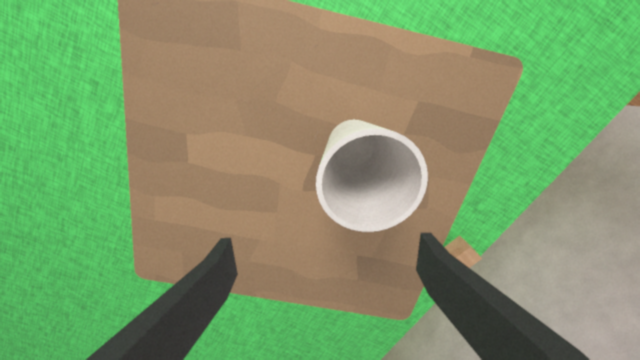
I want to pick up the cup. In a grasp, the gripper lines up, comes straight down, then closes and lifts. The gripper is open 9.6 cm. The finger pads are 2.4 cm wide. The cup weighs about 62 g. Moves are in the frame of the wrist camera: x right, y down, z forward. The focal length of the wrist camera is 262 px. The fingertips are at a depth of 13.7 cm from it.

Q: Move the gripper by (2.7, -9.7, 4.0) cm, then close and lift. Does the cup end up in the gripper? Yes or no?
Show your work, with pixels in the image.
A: Open fingertips: (293, 96) and (435, 91)
Their height above the table: 6.6 cm
Way in: clear.
Between the pads: nothing. They close 0.5 cm to the side of it.
Answer: No

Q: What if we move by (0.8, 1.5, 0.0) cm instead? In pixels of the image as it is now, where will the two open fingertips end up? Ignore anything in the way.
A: (249, 285) and (432, 281)

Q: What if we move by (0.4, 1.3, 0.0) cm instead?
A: (242, 281) and (425, 277)
